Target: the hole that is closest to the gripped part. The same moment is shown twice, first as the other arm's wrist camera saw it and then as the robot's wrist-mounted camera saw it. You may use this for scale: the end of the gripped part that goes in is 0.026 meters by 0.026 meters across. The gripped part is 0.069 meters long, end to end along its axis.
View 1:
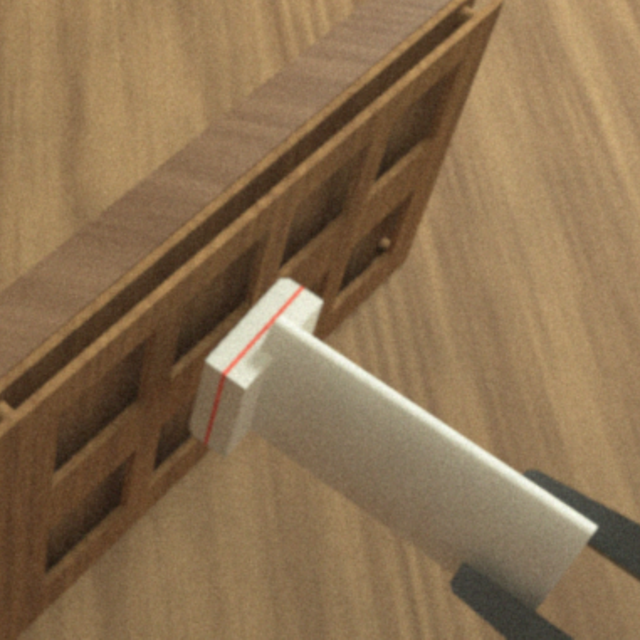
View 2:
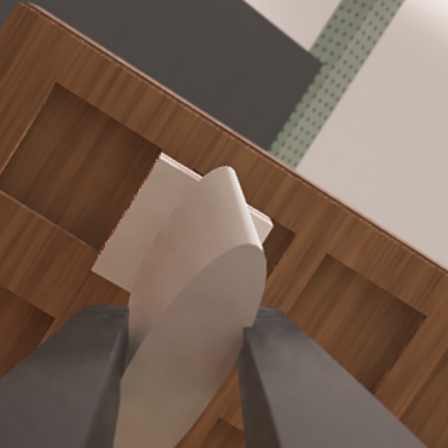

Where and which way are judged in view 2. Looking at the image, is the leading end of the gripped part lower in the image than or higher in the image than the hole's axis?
higher
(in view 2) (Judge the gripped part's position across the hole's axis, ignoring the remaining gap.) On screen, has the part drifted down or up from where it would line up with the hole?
Up
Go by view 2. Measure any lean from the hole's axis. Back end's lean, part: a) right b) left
a
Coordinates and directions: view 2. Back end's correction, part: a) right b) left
b
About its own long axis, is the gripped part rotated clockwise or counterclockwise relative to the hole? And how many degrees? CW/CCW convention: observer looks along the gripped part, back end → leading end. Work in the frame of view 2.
counterclockwise, 1 degree
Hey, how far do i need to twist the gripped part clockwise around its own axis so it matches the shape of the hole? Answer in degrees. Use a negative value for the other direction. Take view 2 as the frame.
+1
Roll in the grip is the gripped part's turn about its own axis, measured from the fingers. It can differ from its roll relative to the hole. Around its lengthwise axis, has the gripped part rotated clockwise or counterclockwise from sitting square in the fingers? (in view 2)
clockwise
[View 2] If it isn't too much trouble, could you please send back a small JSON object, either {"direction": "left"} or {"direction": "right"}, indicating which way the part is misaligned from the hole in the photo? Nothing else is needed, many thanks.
{"direction": "left"}
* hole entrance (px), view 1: (220, 305)
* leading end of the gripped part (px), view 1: (234, 353)
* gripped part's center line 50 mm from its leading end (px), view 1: (460, 510)
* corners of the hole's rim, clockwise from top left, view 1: (184, 303), (271, 227), (251, 306), (169, 381)
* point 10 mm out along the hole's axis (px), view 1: (258, 334)
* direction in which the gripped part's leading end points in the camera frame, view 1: [-0.75, -0.51, 0.42]
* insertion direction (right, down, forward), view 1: [-0.70, -0.53, 0.47]
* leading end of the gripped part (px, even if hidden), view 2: (182, 237)
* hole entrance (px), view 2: (212, 252)
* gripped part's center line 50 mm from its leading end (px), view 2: (180, 316)
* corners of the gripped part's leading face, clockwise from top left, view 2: (162, 156), (264, 217), (202, 315), (100, 256)
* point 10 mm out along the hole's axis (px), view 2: (211, 262)
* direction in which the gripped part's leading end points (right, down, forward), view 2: [-0.08, -0.15, 0.98]
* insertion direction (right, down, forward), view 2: [-0.03, -0.10, 0.99]
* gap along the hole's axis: 9.9 mm
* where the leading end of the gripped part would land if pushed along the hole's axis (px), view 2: (185, 228)
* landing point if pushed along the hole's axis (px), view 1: (195, 324)
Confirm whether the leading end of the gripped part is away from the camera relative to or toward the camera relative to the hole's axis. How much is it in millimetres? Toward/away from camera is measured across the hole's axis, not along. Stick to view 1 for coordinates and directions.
toward, 5.4 mm
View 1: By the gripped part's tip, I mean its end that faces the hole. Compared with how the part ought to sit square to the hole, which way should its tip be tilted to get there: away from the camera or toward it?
Away from the camera
